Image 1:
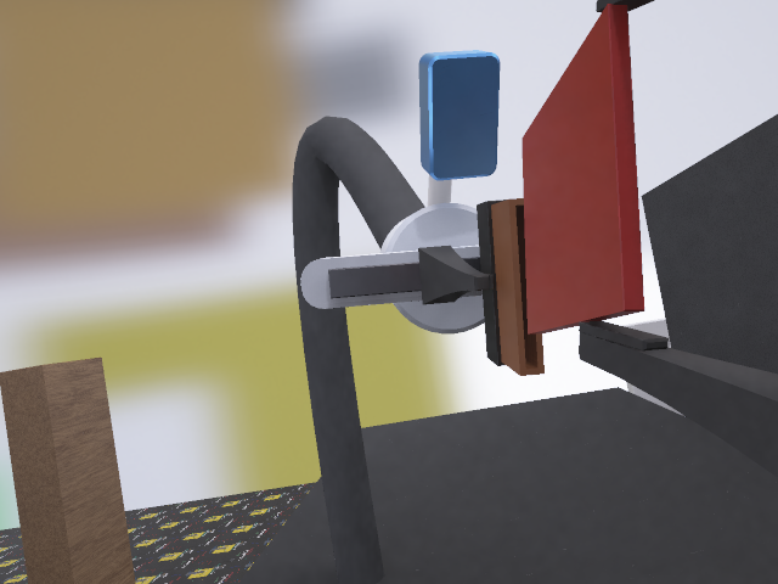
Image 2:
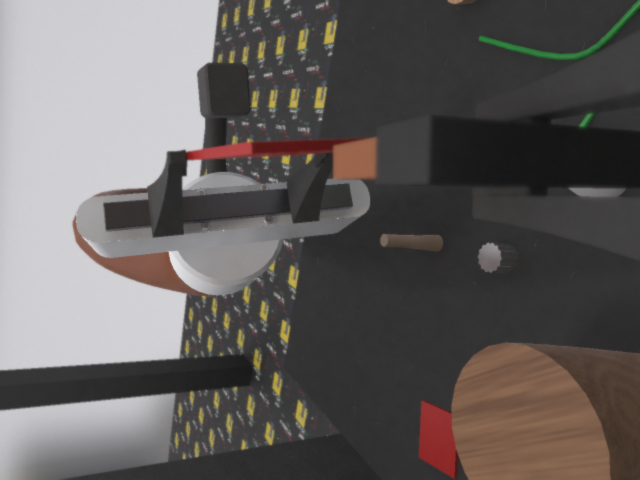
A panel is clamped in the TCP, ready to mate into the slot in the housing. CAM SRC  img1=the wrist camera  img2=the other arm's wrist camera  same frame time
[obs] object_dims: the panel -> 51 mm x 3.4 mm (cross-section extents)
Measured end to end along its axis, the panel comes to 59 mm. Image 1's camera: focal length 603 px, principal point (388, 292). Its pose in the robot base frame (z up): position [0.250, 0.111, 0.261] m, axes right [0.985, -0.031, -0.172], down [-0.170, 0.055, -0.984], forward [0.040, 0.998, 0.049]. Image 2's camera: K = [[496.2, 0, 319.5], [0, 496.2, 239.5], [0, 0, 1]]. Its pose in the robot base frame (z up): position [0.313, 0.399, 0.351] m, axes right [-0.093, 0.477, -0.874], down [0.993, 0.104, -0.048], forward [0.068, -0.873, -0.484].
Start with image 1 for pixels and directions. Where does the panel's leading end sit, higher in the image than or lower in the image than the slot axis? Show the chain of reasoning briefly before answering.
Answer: Leading end at (531, 234), slot at (526, 287)
Gap along the axis ≈ 32.9 mm
Pushed straight in, it lands at (500, 237)
Its miss has a component of 50.5 px toward the top of the picture
Scale that way ≈ 3.21 px/mm
Offset = 50.5 / 3.21 = 15.7 mm
Final answer: Higher

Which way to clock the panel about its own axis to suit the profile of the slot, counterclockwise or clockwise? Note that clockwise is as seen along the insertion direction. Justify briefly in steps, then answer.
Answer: Across its leading end, its midline runs from (528, 138) to (534, 334)
Matched to the slot, that would run from (519, 139) to (543, 333)
So it's rolled about 5° clockwise
Final answer: Counterclockwise

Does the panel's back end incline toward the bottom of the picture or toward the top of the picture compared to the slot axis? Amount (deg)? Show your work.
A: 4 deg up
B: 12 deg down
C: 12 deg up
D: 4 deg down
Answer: Leading end at (531, 234)
50 mm back along its center line: (605, 169)
If it were straight, that would be at (613, 227)
The difference has a component of 58.0 px toward the top of the picture
At about 5.81 px/mm, that's 58.0 / 5.81 = 10.0 mm
Its back end leans asin(10.0 / 50) = 12° that way, so its leading end points toward the bottom of the picture
Final answer: C

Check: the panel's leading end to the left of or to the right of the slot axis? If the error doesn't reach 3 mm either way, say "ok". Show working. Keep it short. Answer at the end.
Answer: Leading end at (531, 234), slot at (526, 287)
Gap along the axis ≈ 32.9 mm
Pushed straight in, it lands at (500, 237)
Its miss has a component of 27.1 px left
Scale that way ≈ 3.17 px/mm
Offset = 27.1 / 3.17 = 8.5 mm
Final answer: Left
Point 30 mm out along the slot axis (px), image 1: (558, 294)
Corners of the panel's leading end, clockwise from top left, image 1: (521, 138), (534, 139), (540, 334), (527, 334)
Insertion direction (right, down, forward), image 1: [-0.05, -0.07, 1.00]
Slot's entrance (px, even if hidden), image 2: (431, 165)
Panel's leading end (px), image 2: (326, 144)
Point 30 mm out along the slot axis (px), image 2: (377, 169)
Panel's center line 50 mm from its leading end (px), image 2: (256, 152)
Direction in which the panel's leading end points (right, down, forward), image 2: [0.54, 0.10, -0.83]
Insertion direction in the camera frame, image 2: [0.36, 0.10, -0.93]
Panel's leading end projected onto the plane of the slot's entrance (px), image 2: (376, 134)
